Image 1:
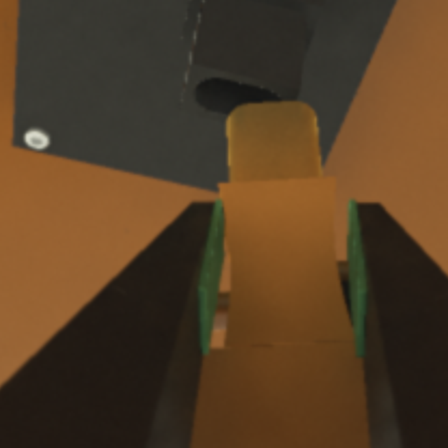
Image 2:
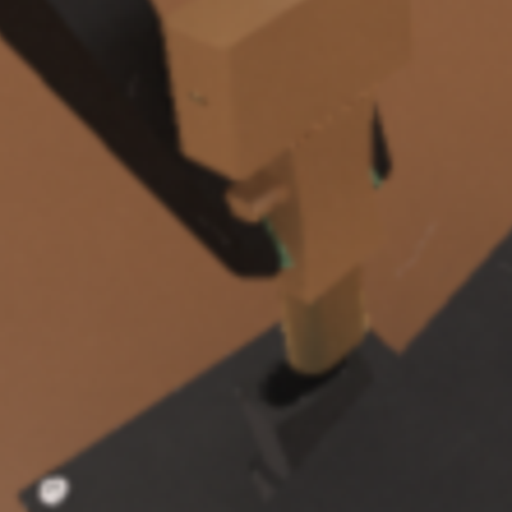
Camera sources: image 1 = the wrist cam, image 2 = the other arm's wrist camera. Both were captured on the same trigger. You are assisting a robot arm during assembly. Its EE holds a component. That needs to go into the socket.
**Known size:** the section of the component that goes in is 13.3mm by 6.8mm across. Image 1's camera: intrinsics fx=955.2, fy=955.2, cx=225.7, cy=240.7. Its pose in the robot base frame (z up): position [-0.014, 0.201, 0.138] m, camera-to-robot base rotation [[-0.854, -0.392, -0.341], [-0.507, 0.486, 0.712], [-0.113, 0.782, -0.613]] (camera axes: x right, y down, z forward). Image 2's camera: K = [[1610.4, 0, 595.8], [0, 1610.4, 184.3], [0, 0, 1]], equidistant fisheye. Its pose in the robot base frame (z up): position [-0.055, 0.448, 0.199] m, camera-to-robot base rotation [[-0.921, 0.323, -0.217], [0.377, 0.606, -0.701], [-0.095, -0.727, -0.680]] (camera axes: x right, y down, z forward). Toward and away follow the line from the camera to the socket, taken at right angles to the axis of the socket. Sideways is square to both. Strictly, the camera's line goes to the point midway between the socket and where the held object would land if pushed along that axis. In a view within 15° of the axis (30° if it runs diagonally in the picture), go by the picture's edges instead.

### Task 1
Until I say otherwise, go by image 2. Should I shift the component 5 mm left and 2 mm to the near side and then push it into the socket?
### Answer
No. Swing the component's rear end 8.2 degrees left and 2.1 degrees to the near side, pivoting on its leading end. Roll it 15.0 degrees clockwise, as seen from its rear end. Then make that move, and push it straight in.
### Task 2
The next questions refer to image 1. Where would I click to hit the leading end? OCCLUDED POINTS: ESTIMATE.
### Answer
(271, 117)
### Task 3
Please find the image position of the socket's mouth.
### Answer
(238, 101)
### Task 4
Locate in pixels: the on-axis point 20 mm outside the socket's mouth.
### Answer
(223, 201)
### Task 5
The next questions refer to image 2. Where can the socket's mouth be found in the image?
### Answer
(302, 374)
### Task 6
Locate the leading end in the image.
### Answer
(328, 344)
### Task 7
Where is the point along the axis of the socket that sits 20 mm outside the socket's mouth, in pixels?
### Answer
(268, 277)
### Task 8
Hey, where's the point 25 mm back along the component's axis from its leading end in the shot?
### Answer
(312, 206)
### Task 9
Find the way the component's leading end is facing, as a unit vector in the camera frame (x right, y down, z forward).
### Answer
[-0.03, 0.79, 0.62]
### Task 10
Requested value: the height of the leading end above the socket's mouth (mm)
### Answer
2 mm
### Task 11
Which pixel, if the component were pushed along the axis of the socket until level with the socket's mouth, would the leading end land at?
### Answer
(331, 354)
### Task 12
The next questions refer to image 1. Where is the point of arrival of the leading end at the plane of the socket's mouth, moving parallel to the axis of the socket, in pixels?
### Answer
(272, 108)
